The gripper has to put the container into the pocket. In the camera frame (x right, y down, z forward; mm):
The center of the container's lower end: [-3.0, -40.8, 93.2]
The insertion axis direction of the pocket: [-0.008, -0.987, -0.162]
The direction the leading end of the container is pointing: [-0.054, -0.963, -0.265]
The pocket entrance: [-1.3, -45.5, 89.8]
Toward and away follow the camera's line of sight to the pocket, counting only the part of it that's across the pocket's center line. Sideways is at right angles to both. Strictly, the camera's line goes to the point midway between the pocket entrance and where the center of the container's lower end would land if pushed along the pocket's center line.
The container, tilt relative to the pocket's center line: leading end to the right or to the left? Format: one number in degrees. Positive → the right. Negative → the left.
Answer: -3
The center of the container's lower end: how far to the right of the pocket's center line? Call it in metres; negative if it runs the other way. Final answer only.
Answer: -0.002
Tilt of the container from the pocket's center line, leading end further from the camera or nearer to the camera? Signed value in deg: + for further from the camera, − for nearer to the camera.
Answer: -6
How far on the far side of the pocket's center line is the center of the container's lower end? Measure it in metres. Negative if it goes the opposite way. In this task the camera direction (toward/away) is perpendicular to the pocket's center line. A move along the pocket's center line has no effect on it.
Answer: 0.003
